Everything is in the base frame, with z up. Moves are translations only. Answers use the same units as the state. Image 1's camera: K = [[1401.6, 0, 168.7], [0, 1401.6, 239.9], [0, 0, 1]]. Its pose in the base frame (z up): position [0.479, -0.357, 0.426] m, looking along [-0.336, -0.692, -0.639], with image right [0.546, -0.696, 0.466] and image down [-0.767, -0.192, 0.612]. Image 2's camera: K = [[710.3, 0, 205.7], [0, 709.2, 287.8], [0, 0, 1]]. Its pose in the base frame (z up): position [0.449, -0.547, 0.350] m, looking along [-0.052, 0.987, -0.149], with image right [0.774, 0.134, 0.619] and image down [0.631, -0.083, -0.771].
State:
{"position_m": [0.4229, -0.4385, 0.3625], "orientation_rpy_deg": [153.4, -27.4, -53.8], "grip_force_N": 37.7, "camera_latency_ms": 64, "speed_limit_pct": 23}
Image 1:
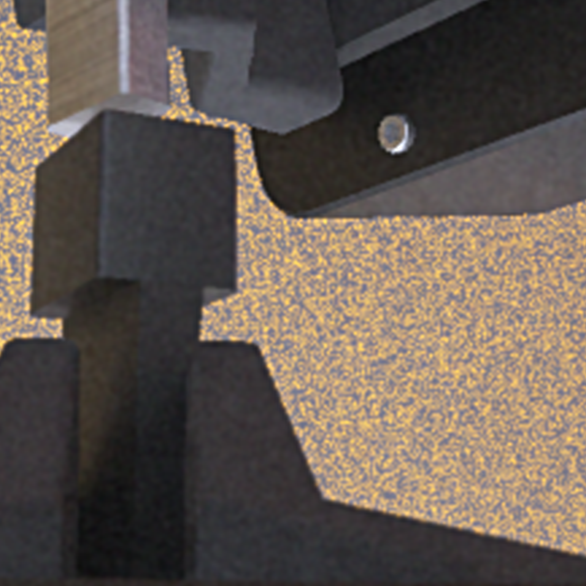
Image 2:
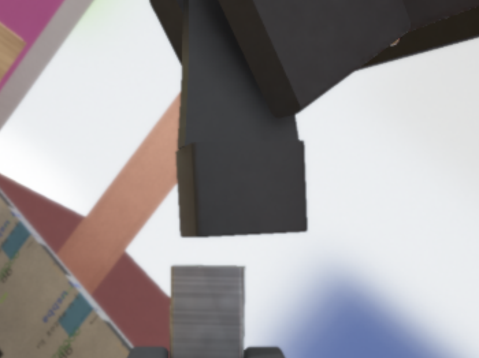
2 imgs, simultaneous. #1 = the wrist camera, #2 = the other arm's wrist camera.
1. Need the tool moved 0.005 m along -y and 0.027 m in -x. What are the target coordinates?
[0.3959, -0.4435, 0.3625]

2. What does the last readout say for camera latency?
64 ms
